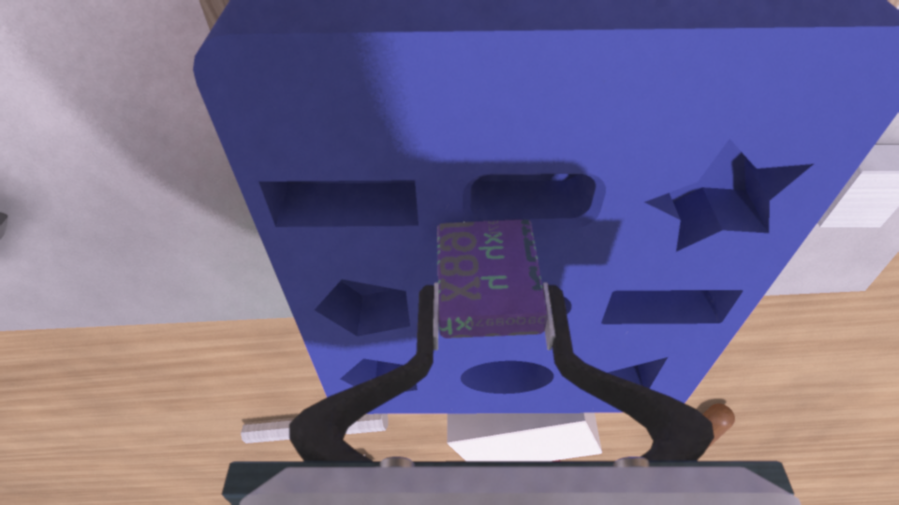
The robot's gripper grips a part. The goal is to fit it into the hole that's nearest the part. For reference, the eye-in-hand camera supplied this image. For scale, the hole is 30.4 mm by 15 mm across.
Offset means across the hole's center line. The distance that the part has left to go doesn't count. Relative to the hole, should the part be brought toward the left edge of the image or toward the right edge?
It should be brought toward the right edge.

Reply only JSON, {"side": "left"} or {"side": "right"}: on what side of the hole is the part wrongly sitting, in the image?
{"side": "left"}

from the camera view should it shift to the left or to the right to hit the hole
to the right

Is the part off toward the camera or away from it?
away

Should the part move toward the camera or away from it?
toward

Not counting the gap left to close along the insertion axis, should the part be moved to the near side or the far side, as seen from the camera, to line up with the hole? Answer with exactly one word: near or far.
near

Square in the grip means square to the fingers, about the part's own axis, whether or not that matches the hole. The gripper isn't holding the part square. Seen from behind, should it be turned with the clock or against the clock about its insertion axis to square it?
It should be turned with the clock.

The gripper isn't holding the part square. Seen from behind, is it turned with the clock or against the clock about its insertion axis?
It's turned against the clock.

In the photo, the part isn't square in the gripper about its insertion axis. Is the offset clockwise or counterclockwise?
Counterclockwise

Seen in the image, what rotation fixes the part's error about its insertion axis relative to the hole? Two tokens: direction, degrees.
clockwise 2

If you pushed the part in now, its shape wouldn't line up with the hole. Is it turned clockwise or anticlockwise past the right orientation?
It's turned anticlockwise past it.
